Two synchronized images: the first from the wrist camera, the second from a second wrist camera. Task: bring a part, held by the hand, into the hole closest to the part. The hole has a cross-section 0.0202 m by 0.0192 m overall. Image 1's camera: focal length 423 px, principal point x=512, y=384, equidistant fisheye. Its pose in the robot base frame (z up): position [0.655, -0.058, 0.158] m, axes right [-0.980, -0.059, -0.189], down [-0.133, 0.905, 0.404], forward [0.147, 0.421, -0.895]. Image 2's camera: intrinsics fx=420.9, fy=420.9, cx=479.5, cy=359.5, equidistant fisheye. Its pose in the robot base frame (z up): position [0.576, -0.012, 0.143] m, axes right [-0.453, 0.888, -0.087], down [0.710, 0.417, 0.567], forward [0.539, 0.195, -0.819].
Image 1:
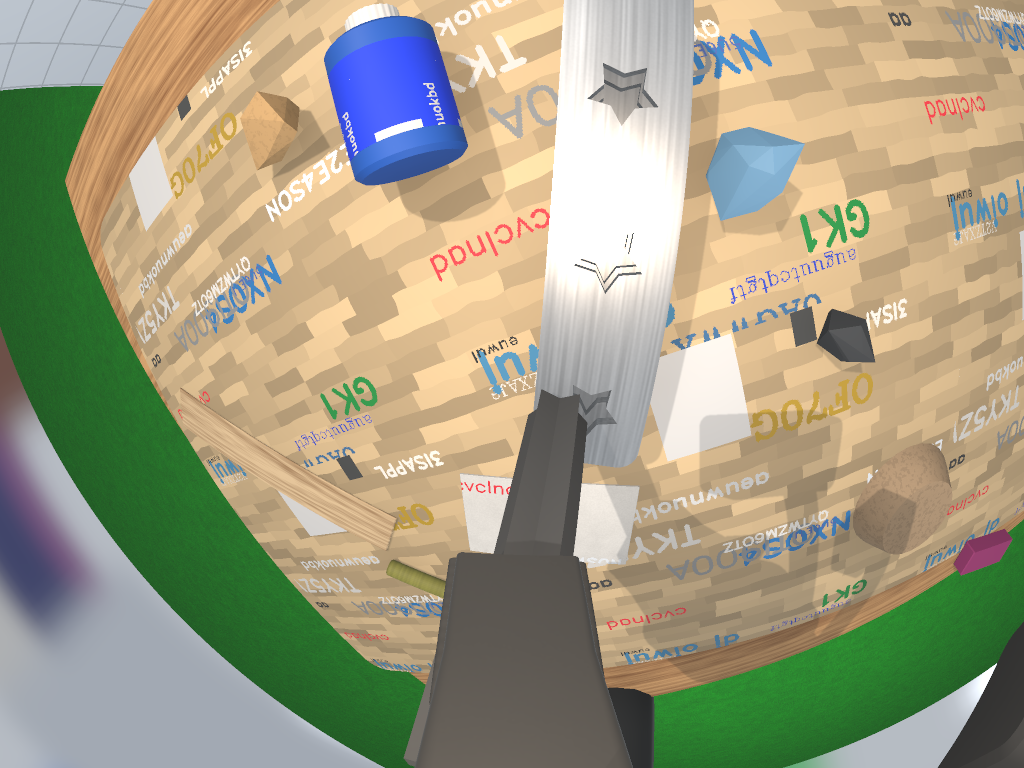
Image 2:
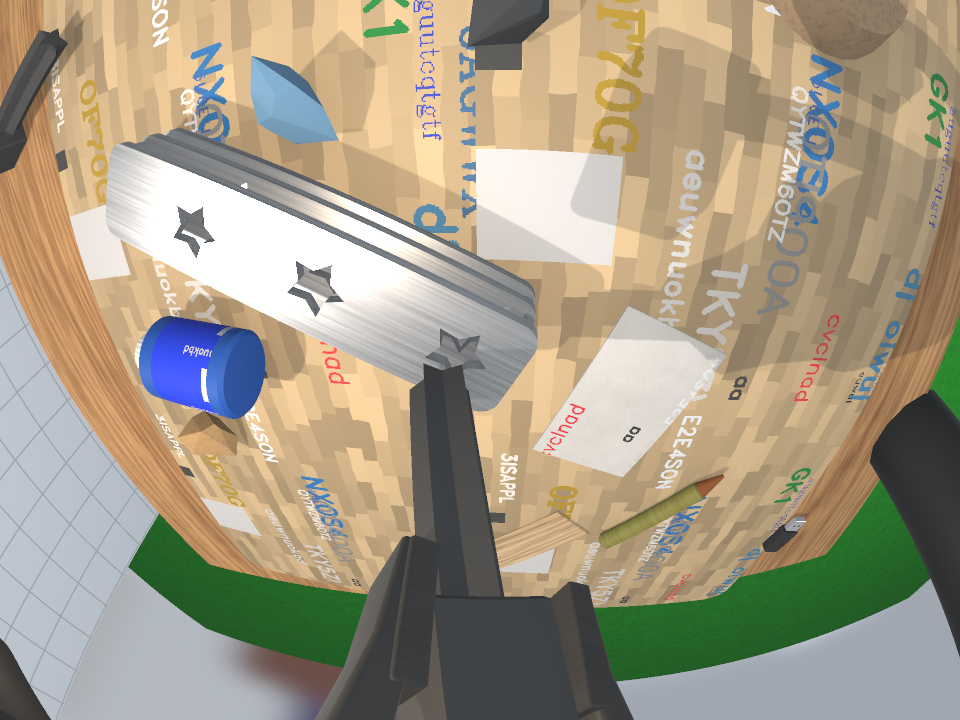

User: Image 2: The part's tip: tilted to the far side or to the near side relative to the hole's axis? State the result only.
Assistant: near side
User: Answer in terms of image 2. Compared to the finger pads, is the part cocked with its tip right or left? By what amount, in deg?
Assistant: 14 degrees left
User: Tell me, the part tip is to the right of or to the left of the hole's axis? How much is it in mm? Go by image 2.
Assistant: 3.1 mm left
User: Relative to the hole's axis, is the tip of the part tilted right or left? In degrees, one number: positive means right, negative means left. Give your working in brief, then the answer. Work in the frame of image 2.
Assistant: Tip at x=440, y=381
50 mm back along its center line: x=455, y=521
If it were straight, that would be at x=406, y=509
The difference has a component of 50.2 px right
At about 4.19 px/mm, that's 50.2 / 4.19 = 12.0 mm
Its back end leans asin(12.0 / 50) = 14° that way, so its tip points left
So: -14
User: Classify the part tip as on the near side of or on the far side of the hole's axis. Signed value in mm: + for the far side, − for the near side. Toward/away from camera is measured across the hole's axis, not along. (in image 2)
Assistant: 9.2
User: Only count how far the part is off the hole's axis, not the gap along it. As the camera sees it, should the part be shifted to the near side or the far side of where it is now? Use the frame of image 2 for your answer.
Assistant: the near side
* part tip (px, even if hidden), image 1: x=558, y=409
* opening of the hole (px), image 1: x=588, y=411
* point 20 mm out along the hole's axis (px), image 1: x=586, y=443
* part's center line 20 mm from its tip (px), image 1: x=551, y=455
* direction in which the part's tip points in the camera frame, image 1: [0.19, -0.61, 0.77]
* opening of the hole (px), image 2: x=456, y=354
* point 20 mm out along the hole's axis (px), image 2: x=447, y=395
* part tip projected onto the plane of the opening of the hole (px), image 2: x=441, y=374
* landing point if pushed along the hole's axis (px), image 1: x=559, y=404
